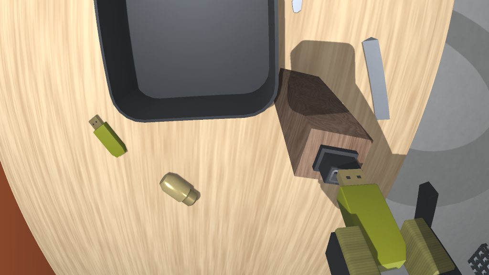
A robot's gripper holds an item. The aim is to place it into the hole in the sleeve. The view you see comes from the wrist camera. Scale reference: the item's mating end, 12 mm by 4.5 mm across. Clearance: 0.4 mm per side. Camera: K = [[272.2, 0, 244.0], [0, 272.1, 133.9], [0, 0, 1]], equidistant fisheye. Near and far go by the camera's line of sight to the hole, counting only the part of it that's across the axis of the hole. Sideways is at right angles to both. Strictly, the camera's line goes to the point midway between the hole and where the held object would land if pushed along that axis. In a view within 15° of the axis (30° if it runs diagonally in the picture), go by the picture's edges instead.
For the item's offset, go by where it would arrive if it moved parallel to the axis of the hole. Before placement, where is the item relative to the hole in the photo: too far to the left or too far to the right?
It's too far to the right.
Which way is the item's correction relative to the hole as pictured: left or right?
Left
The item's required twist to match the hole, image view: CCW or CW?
CW
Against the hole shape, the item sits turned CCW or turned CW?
CCW
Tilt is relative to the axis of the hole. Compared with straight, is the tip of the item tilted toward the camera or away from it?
The tip is tilted 5° toward the camera.
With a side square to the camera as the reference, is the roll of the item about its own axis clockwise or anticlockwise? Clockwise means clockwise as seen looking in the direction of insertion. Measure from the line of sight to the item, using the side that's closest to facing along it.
clockwise
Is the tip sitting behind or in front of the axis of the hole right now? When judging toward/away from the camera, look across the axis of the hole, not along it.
in front
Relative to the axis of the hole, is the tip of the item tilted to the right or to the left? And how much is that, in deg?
right, 3°
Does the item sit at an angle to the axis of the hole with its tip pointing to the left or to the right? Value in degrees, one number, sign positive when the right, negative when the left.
3
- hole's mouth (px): [343, 177]
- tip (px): [348, 172]
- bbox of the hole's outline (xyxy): [330, 171, 356, 183]
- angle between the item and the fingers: 10°
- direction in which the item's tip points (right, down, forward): [-0.02, -0.56, 0.83]
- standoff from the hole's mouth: 4 mm
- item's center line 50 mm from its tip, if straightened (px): [390, 258]
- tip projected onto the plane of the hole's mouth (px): [346, 167]
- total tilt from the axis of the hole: 6°
